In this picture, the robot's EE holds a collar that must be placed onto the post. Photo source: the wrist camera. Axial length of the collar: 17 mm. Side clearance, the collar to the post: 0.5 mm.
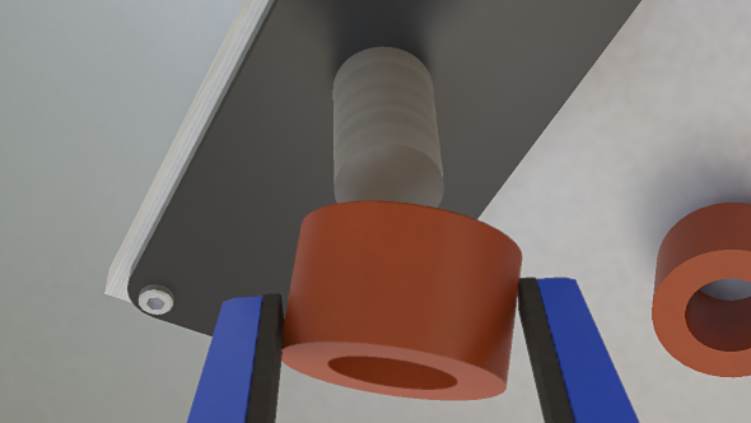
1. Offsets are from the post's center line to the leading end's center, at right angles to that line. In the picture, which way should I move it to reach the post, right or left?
left

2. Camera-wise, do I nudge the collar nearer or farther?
farther

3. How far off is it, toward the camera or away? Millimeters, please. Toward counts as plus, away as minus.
+2.9 mm

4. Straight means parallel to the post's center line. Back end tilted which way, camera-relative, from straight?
Away from the camera.

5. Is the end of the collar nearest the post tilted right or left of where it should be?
right

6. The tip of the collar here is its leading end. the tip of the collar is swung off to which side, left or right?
right

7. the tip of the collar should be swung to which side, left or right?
left
